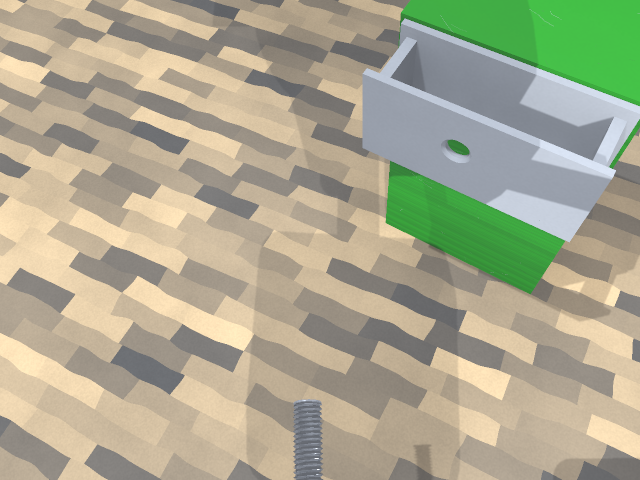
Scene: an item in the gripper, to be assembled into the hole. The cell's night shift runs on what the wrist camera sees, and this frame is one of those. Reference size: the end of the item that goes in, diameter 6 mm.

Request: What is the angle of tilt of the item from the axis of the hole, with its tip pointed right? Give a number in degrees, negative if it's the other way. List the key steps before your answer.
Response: Tip at (307,402)
10 mm back along its center line: (308,453)
If it were straight, that would be at (280,445)
The difference has a component of 27.5 px right
At about 5.1 px/mm, that's 27.5 / 5.1 = 5.4 mm
Its tail end leans asin(5.4 / 10) = 33° that way, so its tip points left
=> -33
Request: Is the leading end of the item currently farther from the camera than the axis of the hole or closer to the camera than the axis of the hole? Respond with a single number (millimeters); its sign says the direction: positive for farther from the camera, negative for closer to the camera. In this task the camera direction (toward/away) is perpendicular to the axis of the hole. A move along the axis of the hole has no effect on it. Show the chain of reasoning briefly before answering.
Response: Tip at (307,402), hole at (455,151)
Gap along the axis ≈ 71.6 mm
Pushed straight in, it lands at (460,154)
Its miss has a component of 0.2 px farther from the camera
Scale that way ≈ 2.41 px/mm
Offset = 0.2 / 2.41 = 0.1 mm
=> 0.1
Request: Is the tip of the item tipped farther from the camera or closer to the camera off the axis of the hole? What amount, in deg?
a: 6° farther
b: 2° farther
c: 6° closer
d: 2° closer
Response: a
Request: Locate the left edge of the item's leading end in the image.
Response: (293,401)
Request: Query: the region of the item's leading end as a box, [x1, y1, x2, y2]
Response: [293, 399, 321, 404]
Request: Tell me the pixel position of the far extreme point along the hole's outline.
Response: (451,158)
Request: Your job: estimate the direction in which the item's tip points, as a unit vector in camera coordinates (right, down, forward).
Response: [-0.03, -0.89, 0.45]
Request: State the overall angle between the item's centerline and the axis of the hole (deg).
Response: 33°
